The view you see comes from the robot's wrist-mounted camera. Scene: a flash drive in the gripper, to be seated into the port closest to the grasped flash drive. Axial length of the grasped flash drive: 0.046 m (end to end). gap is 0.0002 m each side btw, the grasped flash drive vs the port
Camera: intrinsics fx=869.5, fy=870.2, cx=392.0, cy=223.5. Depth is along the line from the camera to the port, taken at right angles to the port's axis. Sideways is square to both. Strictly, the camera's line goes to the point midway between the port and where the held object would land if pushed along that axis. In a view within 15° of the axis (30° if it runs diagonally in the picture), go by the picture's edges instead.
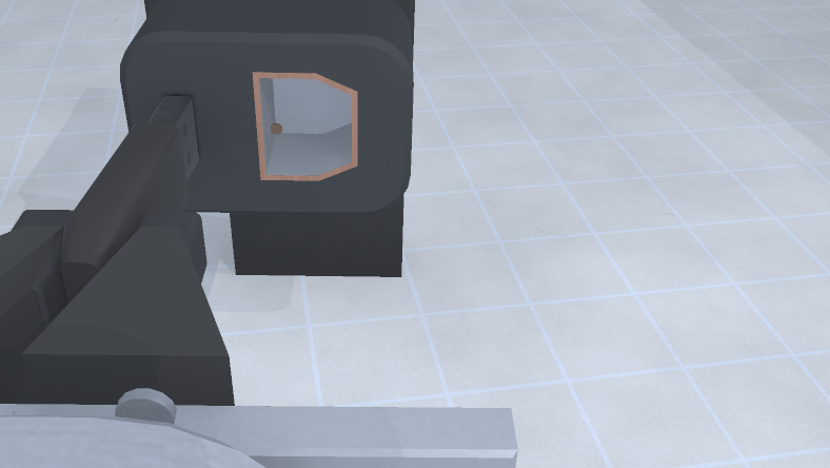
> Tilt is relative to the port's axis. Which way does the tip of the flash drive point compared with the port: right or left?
Right
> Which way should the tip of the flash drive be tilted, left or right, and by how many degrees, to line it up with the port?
Left, 4 degrees
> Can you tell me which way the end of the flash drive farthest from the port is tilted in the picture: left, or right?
Left
